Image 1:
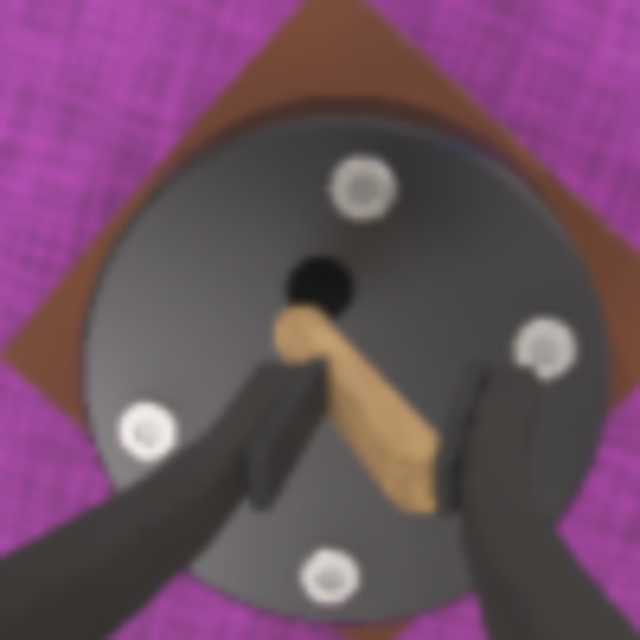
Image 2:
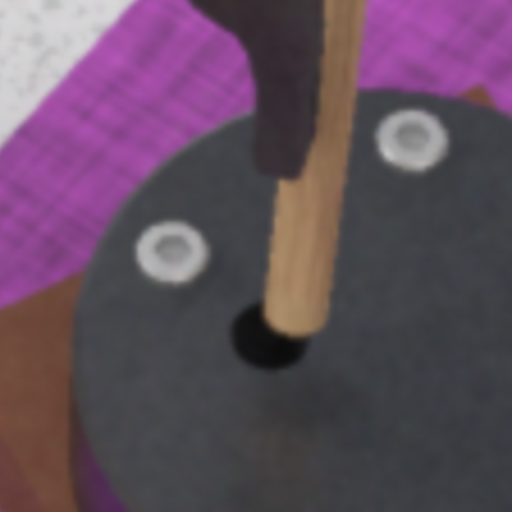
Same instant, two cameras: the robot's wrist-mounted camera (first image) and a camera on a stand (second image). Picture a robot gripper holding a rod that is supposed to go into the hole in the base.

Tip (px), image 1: (301, 333)
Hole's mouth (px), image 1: (320, 289)
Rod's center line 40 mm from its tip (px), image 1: (398, 448)
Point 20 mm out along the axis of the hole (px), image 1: (312, 341)
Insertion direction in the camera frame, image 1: [-0.19, -0.21, 0.96]
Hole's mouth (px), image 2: (270, 335)
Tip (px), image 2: (295, 312)
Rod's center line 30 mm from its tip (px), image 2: (325, 72)
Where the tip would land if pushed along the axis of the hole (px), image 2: (290, 358)
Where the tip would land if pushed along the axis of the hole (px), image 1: (305, 312)
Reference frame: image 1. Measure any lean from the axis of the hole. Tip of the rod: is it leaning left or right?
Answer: Left.
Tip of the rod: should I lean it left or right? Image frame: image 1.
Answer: Right.
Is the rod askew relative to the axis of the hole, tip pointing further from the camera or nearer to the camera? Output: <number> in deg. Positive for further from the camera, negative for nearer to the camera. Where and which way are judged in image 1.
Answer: 5
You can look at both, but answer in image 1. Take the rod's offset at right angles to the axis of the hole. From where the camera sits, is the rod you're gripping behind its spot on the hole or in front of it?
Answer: Behind
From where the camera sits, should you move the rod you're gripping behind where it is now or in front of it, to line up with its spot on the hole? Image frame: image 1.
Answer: In front
